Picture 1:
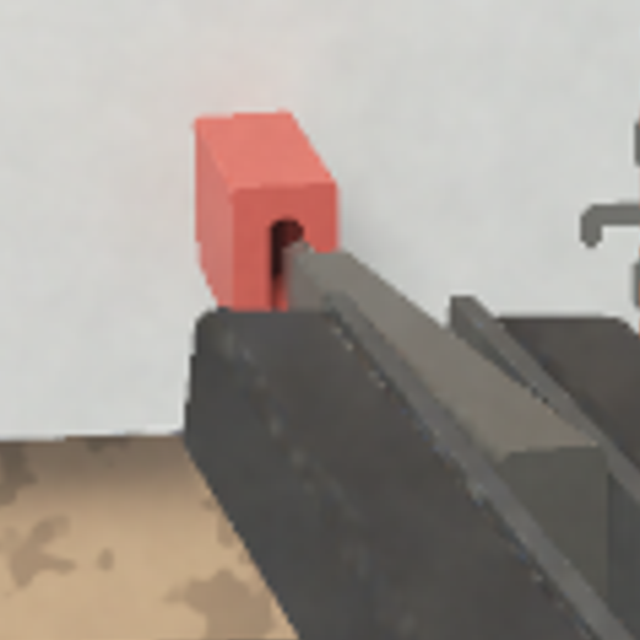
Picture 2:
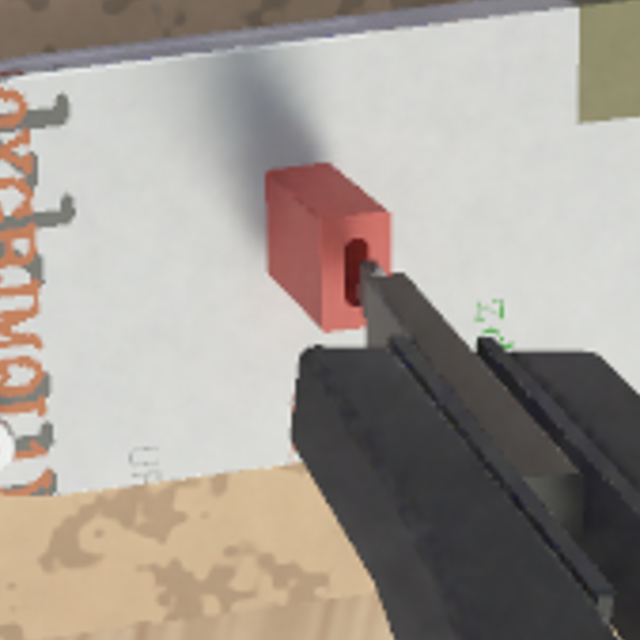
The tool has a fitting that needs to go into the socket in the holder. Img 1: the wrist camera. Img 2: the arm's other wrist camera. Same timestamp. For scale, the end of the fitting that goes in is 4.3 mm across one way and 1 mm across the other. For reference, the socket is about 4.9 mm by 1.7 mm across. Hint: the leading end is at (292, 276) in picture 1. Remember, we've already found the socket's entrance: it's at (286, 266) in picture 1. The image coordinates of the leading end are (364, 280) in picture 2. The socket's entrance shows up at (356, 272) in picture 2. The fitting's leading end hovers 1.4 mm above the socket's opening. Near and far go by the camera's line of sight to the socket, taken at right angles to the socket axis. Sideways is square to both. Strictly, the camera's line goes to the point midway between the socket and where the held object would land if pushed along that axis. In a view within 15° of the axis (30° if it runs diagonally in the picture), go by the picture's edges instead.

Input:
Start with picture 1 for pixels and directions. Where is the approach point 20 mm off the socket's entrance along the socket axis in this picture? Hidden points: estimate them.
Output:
(387, 452)

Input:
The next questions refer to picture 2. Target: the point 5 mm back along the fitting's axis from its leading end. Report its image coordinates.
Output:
(388, 314)

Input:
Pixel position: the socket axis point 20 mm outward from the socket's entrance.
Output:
(494, 400)

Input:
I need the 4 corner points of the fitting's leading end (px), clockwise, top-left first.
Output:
(359, 260), (370, 259), (369, 300), (358, 301)

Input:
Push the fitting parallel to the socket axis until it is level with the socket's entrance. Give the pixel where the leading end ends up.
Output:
(356, 273)

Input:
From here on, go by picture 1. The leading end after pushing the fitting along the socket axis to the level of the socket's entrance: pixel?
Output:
(286, 265)

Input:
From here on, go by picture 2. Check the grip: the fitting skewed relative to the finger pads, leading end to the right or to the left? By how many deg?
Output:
0 degrees

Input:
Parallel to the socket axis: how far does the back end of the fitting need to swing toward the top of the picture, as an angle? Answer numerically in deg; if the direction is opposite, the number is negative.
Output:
6

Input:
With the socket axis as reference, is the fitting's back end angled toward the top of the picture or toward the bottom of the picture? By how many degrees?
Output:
6 degrees down
